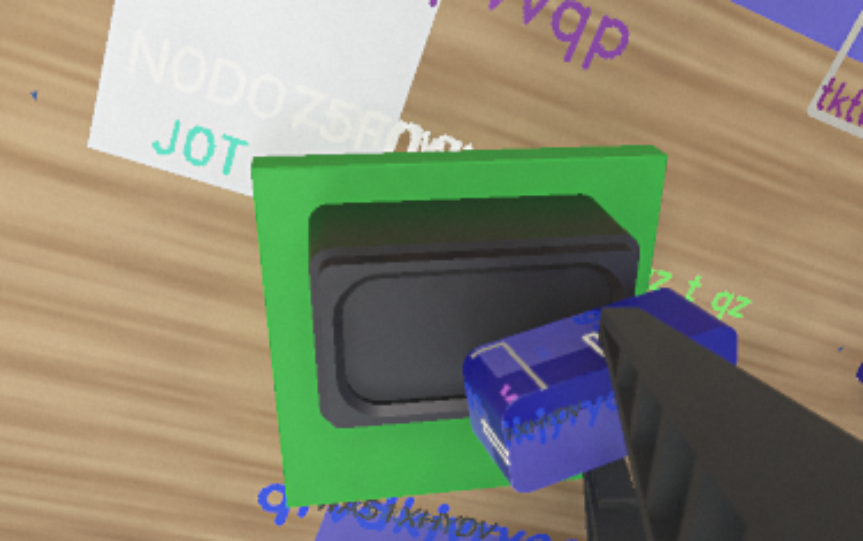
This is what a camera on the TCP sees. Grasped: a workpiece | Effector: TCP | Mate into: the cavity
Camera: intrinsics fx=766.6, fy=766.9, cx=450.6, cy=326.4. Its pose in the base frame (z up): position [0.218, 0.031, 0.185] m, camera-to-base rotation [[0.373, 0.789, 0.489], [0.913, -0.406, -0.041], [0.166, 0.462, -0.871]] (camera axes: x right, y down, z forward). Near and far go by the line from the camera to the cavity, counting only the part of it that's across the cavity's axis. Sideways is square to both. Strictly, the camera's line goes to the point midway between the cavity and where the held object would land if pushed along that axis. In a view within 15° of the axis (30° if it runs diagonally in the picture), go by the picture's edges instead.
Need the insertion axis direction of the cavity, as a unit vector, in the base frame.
[0.00, 0.00, -1.00]
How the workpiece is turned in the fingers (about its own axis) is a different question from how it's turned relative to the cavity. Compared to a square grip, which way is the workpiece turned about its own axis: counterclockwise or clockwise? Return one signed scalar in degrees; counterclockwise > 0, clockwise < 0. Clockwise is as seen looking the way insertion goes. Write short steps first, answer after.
Across its leading end, its midline runs from x=466, y=399 to x=677, y=327
Square in the fingers, that would run from x=465, y=383 to x=676, y=342
So it's rolled about 9° counterclockwise
=> 9
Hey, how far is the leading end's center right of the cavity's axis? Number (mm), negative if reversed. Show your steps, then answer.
Leading end at x=575, y=361, cavity at x=481, y=341
Gap along the axis ≈ 6.1 mm
Pushed straight in, it lands at x=567, y=348
Its miss has a component of 73.4 px right
Scale that way ≈ 4.57 px/mm
Offset = 73.4 / 4.57 = 16.1 mm
=> 16.1
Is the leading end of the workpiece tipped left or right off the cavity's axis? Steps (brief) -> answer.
Leading end at x=575, y=361
10 mm back along its center line: x=599, y=384
If it were straight, that would be at x=591, y=386
The difference has a component of 8.8 px right
At about 4.93 px/mm, that's 8.8 / 4.93 = 1.8 mm
Its back end leans asin(1.8 / 10) = 10° that way, so its leading end points left
=> Left
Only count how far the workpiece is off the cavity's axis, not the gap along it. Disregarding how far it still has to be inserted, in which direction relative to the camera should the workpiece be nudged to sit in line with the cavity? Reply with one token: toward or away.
toward
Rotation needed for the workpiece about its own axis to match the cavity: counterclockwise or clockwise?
Clockwise
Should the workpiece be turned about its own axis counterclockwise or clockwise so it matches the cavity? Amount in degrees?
Clockwise, 9°
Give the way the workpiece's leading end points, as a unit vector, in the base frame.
[-0.05, -0.18, -0.98]
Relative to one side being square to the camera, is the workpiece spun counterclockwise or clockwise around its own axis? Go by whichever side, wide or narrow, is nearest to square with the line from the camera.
Clockwise
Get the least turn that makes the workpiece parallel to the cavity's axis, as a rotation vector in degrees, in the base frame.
[11, -3, 0]
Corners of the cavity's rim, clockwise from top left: x=340, y=284, x=619, y=269, x=604, y=391, x=347, y=412
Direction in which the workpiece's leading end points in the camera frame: [-0.35, -0.42, 0.84]
